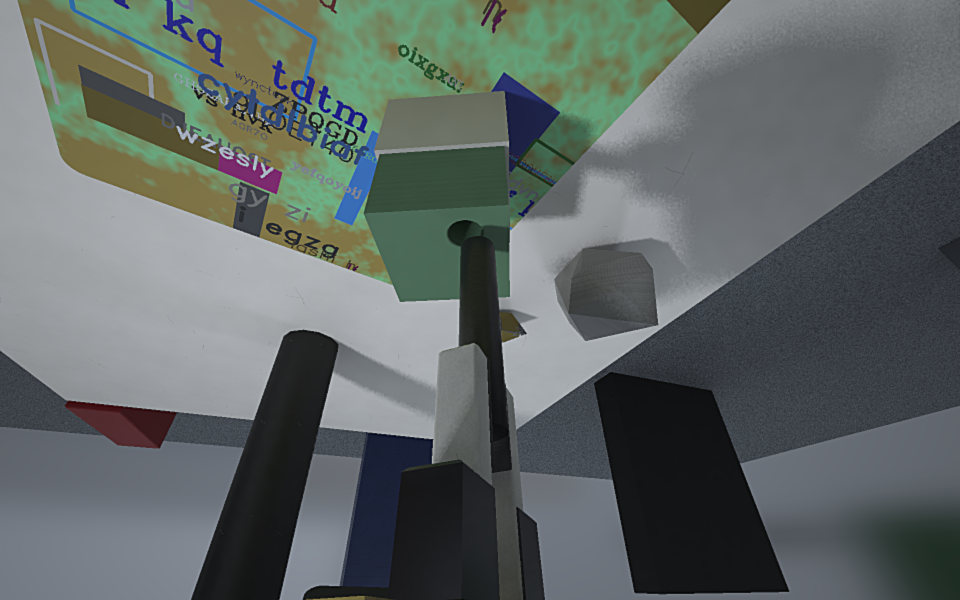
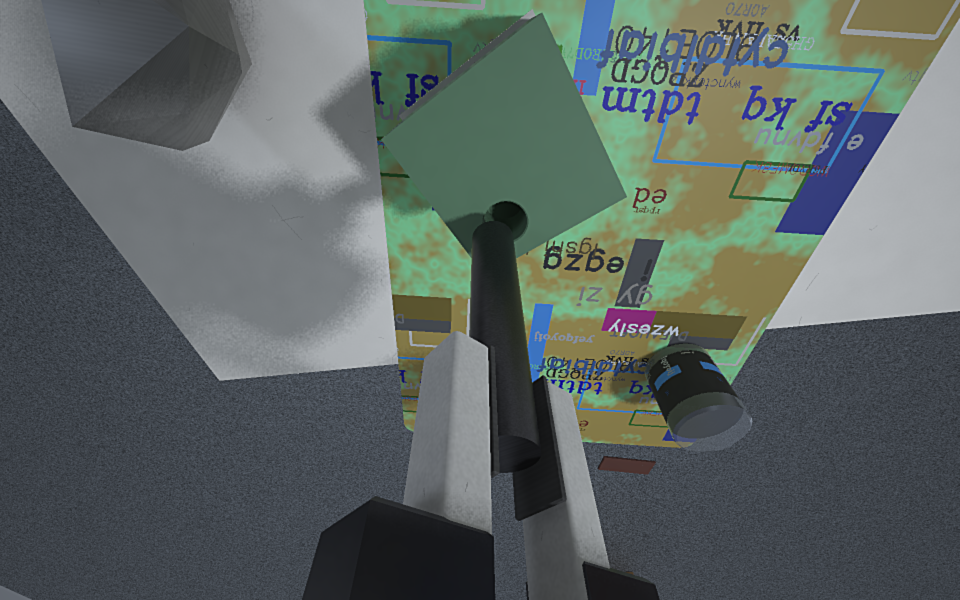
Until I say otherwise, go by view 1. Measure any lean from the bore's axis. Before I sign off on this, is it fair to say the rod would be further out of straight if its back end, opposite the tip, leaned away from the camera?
No
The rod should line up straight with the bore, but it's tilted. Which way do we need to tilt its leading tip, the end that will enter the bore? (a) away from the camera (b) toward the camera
b
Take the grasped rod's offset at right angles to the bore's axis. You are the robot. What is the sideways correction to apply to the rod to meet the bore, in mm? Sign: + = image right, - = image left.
-5.3 mm
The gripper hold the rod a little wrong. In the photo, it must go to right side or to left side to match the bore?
Left side
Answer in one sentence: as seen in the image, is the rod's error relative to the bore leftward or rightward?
Its error is rightward.
